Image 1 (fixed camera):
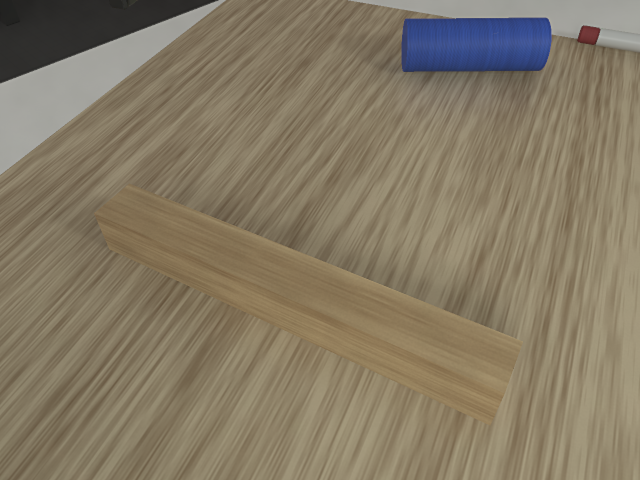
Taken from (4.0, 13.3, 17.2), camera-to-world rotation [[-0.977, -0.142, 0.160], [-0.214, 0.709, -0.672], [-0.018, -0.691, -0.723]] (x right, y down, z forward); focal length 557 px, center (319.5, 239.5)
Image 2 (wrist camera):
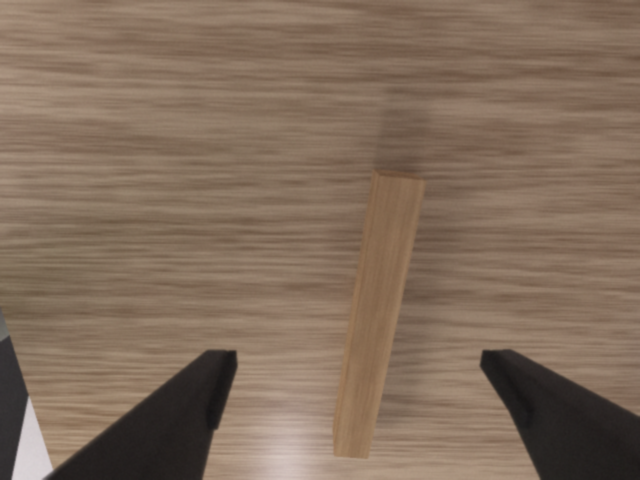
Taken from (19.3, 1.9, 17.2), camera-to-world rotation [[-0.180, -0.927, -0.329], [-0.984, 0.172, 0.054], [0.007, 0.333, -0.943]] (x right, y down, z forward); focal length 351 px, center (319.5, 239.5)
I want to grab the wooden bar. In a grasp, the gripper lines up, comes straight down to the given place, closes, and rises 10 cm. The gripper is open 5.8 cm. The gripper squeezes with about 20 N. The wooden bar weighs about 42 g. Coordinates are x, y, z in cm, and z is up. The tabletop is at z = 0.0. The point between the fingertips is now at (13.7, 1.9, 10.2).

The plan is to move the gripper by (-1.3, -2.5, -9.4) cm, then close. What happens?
It's held firmly, and lifts cleanly.

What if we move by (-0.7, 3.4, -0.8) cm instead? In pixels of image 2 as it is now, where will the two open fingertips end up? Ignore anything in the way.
(128, 378) and (343, 377)

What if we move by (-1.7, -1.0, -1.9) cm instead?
(298, 356) and (488, 356)

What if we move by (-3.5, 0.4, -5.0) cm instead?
(277, 348) and (419, 348)

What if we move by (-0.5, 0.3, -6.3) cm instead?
(265, 270) and (405, 270)

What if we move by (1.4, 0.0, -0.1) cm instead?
(223, 306) and (476, 306)

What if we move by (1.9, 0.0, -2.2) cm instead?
(237, 252) and (444, 252)

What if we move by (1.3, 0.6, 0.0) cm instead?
(198, 314) and (453, 314)
